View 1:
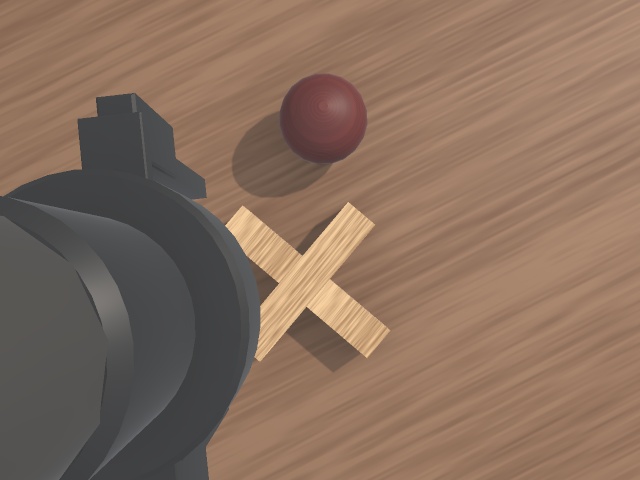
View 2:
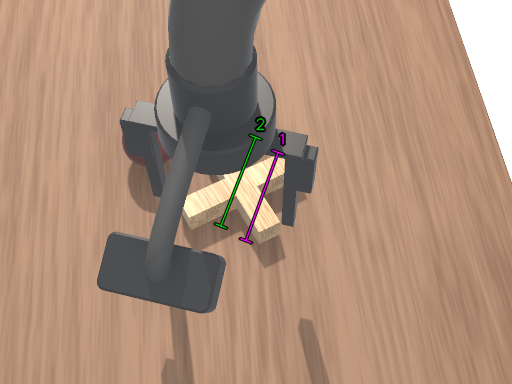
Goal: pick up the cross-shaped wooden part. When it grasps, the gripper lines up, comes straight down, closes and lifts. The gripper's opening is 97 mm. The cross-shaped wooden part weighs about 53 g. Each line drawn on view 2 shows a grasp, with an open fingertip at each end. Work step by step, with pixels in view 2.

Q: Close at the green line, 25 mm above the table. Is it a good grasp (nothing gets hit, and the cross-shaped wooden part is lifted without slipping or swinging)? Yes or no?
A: Open fingertips: (220, 225) and (255, 137)
Way in: clear.
Between the pads: nothing. They close 3 mm short of it.
Answer: No
